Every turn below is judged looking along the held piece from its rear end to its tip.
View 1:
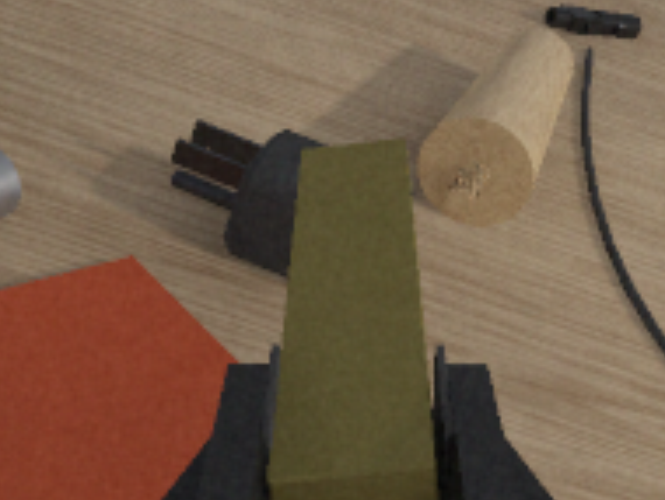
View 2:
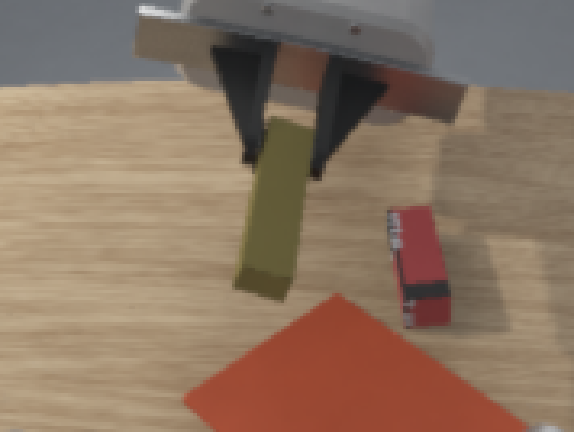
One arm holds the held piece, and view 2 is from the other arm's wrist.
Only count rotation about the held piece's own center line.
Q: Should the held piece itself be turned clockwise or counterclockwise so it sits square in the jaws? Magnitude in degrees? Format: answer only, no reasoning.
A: Clockwise, 7°
